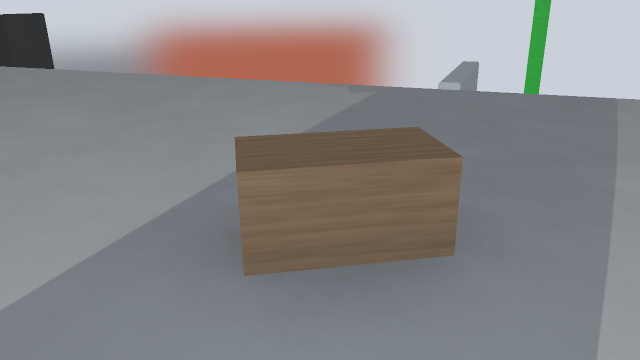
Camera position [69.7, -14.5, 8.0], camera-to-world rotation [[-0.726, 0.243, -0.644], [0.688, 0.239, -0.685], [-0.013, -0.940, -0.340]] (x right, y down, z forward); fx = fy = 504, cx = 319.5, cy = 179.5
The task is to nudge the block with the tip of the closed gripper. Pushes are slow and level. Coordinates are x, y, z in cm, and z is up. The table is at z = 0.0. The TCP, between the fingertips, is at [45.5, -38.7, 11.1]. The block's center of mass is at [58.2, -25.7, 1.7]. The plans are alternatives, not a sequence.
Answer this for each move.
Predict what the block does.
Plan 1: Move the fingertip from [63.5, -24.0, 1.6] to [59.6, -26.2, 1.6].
It slides, and turns clockwise by about 25° (seen from above).
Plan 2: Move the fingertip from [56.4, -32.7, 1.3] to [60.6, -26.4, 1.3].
It slides, and turns counterclockwise by about 60° (seen from above).
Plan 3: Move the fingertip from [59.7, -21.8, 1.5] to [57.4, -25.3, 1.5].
It slides, and turns counterclockwise by about 15° (seen from above).
